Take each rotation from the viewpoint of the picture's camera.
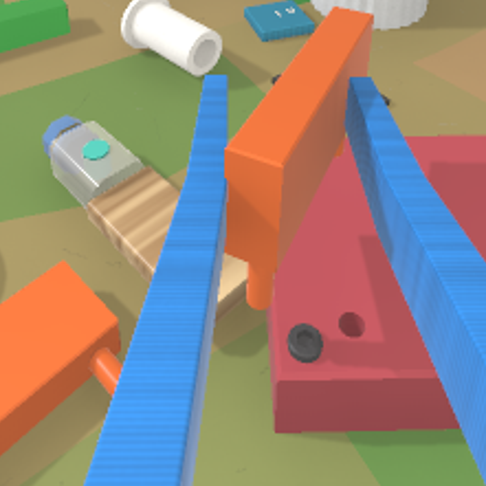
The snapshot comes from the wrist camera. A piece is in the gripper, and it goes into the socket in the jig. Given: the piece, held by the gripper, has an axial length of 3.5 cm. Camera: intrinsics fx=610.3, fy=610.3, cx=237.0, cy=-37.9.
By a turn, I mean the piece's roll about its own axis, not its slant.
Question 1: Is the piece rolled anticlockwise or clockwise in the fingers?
clockwise
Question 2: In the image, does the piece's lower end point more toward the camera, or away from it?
away
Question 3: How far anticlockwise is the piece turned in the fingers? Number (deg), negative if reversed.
-26
